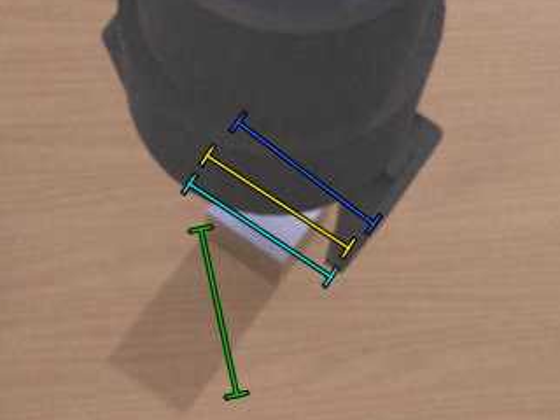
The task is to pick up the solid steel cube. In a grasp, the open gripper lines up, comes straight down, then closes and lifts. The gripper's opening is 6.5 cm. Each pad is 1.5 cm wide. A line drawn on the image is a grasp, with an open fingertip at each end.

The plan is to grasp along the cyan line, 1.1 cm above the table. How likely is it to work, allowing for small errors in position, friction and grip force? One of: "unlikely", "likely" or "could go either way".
likely
